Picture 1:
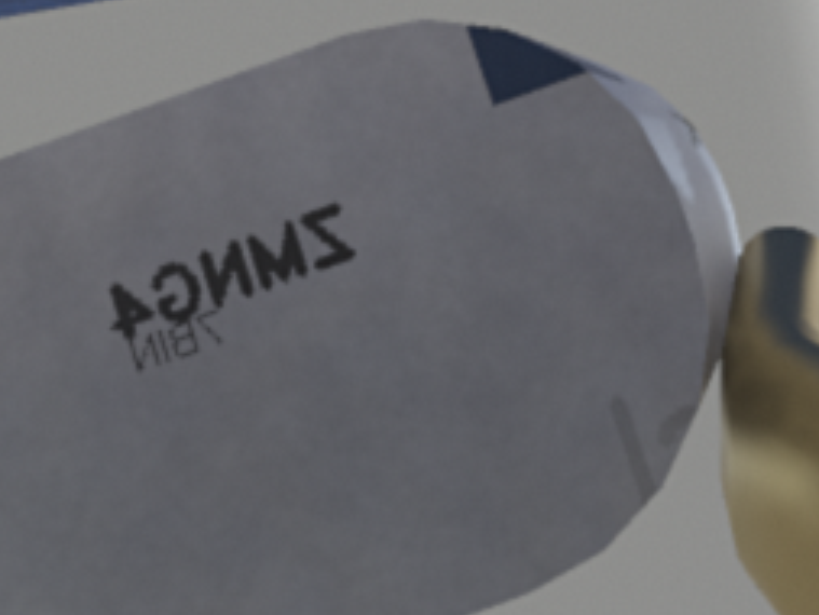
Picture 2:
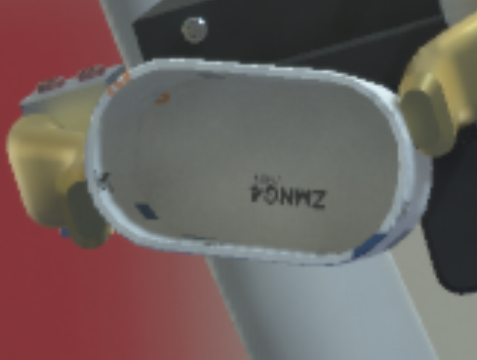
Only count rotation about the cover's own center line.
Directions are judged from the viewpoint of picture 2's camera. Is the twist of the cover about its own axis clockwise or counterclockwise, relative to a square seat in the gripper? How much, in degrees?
clockwise, 20°
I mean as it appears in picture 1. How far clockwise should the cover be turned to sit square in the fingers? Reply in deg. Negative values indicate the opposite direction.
20
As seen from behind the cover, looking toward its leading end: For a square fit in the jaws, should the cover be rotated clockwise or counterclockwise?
clockwise
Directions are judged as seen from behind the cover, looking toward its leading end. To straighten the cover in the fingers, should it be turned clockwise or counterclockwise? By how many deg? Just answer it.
clockwise, 20°
